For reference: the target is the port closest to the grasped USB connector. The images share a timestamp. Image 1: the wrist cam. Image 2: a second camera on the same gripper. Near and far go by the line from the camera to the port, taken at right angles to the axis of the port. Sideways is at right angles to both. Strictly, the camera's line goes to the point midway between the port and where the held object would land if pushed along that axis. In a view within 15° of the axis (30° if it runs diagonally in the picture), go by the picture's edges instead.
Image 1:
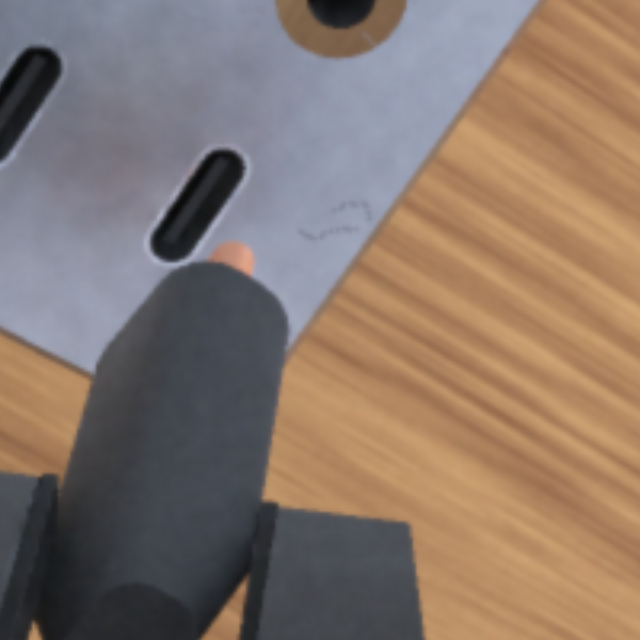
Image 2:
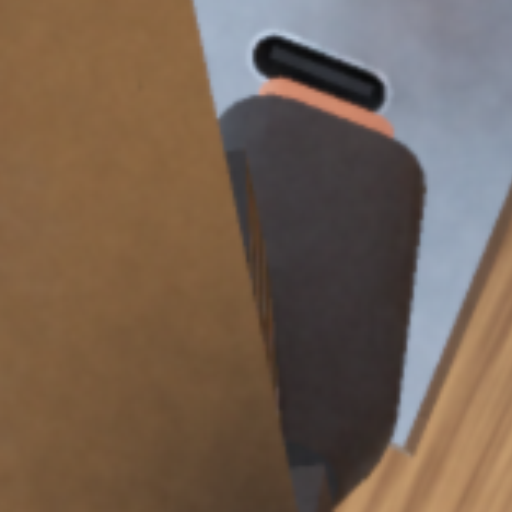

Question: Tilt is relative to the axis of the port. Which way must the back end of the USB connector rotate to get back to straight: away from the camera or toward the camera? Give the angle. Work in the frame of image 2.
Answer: Toward the camera, 8°
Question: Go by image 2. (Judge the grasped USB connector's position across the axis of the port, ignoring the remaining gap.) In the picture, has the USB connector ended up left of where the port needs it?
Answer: No
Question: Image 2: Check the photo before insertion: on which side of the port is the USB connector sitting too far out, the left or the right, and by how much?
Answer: The right, 2 mm
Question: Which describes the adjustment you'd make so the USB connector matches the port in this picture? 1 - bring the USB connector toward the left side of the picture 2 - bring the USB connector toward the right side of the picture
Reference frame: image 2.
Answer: 1
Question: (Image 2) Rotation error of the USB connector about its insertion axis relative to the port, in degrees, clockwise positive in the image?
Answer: +3
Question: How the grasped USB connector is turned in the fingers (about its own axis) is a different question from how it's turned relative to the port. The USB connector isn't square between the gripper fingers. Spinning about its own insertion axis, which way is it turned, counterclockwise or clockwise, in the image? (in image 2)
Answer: clockwise
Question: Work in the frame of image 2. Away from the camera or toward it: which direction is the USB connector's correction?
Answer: Away from the camera.
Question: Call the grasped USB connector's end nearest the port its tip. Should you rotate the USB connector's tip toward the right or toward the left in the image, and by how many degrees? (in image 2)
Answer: Toward the right, 9°
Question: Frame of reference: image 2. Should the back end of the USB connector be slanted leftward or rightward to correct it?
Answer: It should be slanted leftward.
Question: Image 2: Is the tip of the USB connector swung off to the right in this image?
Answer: No.
